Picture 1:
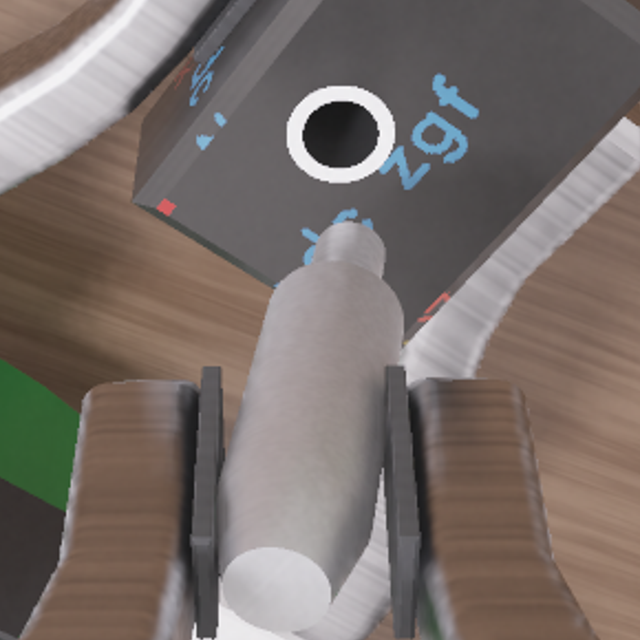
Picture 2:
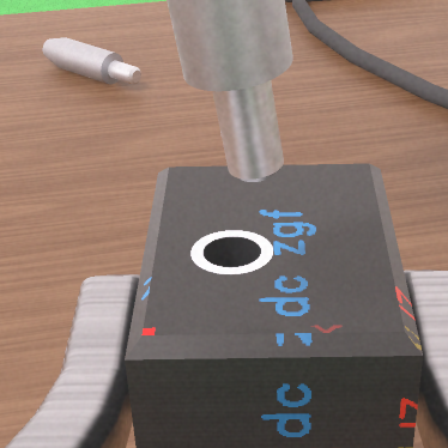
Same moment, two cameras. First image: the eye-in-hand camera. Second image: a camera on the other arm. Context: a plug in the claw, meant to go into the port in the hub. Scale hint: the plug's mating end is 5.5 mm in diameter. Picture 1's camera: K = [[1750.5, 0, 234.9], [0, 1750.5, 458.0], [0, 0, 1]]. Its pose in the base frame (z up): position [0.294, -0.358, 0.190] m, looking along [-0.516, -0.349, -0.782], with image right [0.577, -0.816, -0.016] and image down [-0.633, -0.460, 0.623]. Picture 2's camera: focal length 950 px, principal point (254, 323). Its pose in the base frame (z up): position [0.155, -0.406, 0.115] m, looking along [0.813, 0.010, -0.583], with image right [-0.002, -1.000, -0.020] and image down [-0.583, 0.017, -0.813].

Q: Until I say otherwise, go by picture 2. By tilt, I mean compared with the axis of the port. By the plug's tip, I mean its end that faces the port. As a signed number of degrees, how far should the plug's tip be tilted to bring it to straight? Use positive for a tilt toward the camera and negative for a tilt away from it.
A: +1.8°
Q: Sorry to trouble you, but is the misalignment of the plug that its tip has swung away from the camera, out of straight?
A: Yes
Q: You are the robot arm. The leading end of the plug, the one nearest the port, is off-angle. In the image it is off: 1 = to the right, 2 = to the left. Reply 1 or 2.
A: 1
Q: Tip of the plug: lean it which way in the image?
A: Left
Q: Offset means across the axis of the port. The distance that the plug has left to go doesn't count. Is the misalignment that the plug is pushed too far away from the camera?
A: No
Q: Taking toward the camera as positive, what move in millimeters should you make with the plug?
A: -3 mm
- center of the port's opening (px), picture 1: (340, 134)
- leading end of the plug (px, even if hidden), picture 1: (351, 248)
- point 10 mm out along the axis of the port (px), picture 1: (343, 198)
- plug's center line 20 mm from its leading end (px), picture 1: (320, 389)
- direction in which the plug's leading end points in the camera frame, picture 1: [0.16, -0.58, 0.80]
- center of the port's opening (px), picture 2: (232, 251)
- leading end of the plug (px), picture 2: (257, 171)
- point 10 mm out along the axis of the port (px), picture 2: (228, 167)
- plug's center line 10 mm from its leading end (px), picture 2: (239, 76)
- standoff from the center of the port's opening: 11 mm
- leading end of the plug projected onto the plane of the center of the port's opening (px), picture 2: (259, 265)
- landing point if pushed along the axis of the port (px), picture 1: (347, 177)
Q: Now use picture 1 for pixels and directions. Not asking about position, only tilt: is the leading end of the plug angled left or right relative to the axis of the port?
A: right
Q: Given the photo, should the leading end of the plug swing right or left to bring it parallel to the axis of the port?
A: left
